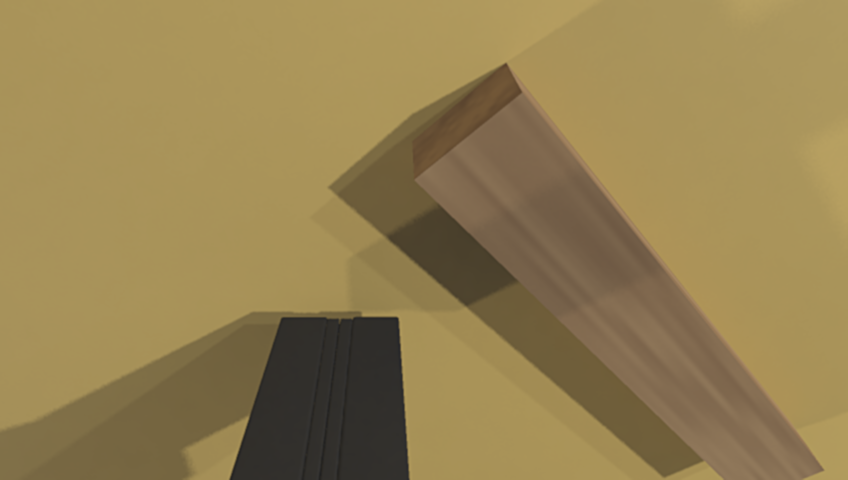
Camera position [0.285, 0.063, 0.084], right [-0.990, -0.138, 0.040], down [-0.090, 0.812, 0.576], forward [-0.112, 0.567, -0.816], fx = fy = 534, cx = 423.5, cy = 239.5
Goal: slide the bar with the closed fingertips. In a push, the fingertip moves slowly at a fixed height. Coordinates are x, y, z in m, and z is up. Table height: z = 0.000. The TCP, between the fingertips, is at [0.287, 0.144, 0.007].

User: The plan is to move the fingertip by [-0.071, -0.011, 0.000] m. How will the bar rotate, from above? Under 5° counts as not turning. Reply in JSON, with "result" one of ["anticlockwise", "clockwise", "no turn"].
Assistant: {"result": "clockwise"}
